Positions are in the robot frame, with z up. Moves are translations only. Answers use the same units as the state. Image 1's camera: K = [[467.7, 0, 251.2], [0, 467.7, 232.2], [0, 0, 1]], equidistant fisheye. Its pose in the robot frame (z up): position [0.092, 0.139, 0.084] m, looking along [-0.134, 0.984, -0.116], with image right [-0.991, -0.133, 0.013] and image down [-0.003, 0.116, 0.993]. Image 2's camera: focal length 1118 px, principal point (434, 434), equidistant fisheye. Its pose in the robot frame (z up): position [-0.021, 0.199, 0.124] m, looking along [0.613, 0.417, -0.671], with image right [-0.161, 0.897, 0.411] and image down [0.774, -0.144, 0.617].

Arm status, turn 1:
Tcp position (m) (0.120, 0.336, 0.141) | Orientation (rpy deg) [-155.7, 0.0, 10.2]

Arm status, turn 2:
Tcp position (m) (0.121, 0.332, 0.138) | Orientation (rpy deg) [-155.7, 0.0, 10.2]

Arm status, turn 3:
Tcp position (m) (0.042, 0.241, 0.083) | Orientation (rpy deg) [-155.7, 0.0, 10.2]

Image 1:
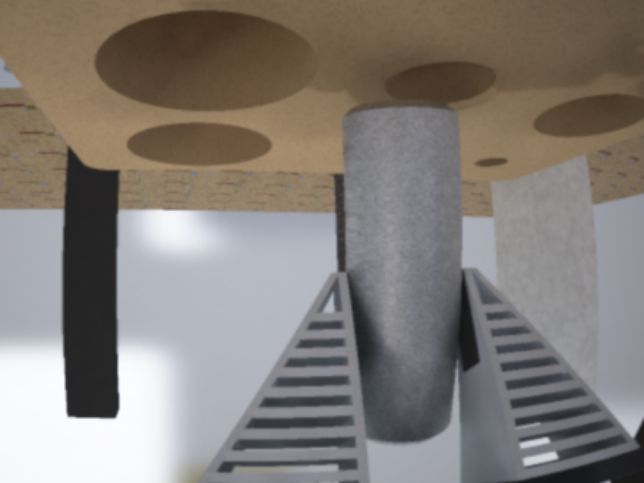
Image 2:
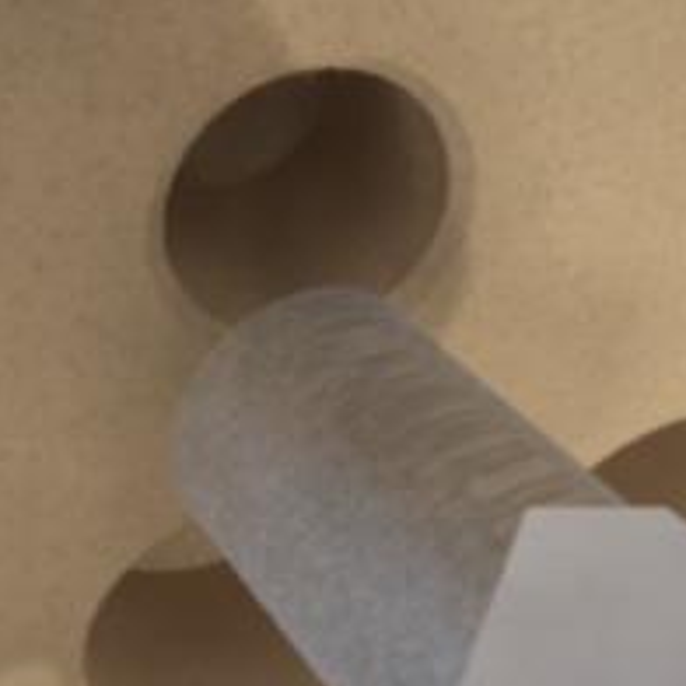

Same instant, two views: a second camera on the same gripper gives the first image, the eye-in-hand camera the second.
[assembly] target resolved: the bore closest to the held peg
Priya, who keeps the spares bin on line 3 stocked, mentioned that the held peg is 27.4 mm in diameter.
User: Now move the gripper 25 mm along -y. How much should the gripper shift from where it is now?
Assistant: (0.000, -0.025, 0.000)
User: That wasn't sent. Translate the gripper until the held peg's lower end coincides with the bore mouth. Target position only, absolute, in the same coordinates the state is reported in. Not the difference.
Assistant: (0.027, 0.245, 0.075)
